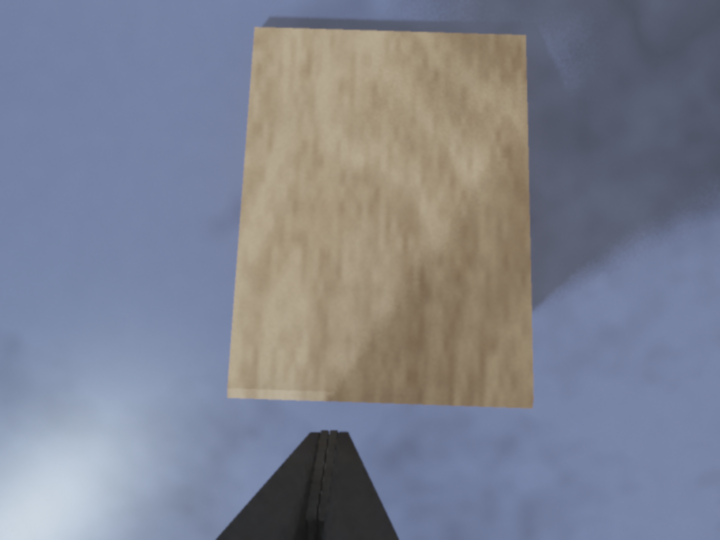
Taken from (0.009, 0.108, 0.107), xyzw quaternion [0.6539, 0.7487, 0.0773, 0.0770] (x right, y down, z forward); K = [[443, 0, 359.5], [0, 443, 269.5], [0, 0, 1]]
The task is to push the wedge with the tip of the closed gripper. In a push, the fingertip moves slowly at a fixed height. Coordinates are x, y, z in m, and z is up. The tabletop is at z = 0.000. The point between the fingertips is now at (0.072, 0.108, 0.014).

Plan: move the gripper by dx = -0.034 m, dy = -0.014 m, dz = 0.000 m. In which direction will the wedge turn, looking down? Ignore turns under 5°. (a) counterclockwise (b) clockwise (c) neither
b

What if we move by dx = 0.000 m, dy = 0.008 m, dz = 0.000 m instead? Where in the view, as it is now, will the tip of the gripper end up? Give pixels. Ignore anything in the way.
(364, 447)
